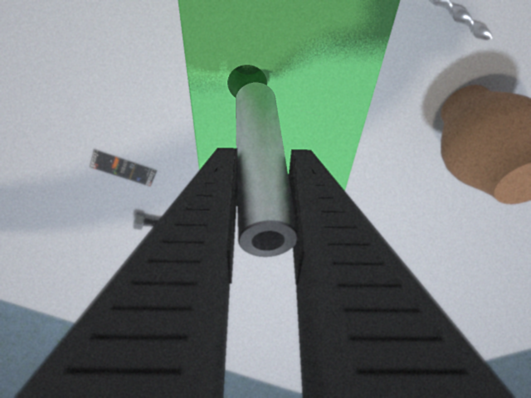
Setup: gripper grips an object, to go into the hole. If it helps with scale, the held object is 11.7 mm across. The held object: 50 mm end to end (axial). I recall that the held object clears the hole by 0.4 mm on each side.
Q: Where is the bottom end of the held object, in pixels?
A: x=255, y=101
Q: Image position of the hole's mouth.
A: x=247, y=83
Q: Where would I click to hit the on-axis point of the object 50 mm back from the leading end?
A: x=268, y=239
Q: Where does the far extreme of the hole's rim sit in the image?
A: x=247, y=101
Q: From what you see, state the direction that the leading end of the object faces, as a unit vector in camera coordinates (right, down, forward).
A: [-0.07, -0.73, 0.68]
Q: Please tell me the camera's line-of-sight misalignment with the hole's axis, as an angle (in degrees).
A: 28°
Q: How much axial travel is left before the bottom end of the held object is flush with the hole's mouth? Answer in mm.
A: 10.7 mm
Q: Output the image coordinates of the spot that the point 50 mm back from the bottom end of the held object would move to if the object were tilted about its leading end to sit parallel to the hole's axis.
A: x=259, y=238
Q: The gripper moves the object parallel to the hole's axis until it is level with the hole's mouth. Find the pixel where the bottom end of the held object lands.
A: x=255, y=83
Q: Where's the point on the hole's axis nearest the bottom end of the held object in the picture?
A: x=247, y=102
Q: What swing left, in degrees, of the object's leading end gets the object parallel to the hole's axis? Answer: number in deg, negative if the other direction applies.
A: -2
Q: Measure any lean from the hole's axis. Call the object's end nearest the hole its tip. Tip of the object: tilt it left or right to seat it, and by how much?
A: Right by 2°
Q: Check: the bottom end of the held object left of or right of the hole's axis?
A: right
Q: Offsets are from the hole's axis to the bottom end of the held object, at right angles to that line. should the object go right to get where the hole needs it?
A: no
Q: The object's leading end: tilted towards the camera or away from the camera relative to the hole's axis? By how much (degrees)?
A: 0°
